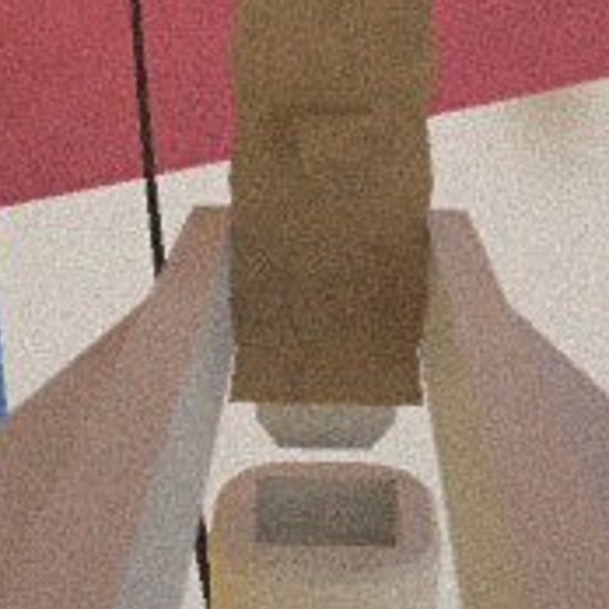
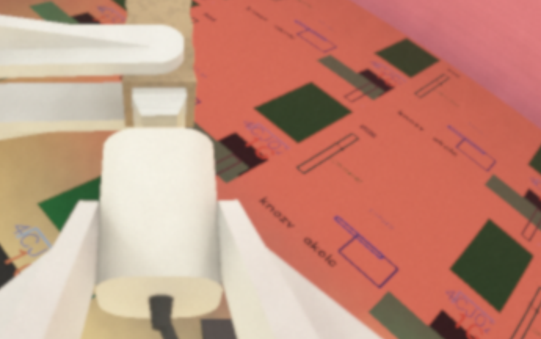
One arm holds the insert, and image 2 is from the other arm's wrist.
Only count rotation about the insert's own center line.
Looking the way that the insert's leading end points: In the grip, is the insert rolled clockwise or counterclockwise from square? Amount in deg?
0.0°
